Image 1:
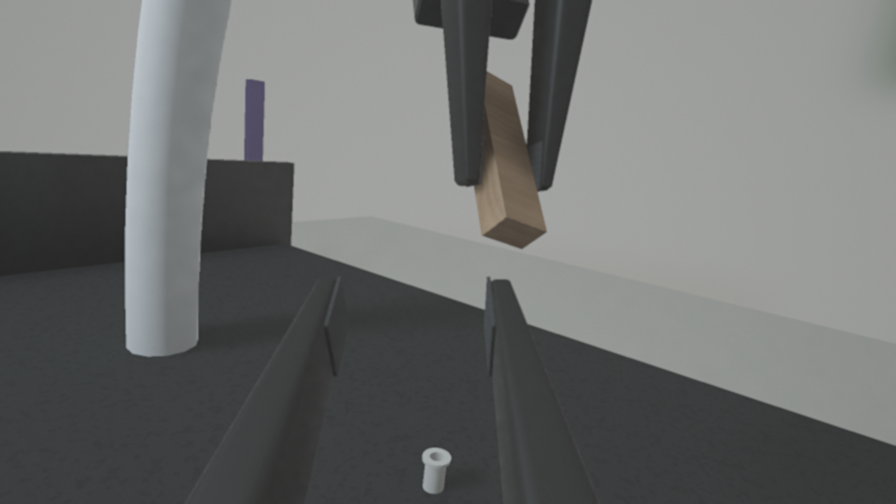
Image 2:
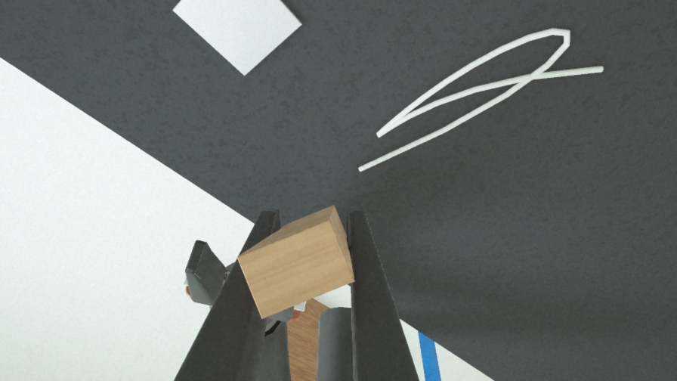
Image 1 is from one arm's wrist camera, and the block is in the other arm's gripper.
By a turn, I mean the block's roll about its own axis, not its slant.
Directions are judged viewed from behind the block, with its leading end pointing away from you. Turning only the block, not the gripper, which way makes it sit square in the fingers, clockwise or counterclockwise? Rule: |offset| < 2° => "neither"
Clockwise
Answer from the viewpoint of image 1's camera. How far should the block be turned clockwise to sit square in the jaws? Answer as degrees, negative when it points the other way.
-22
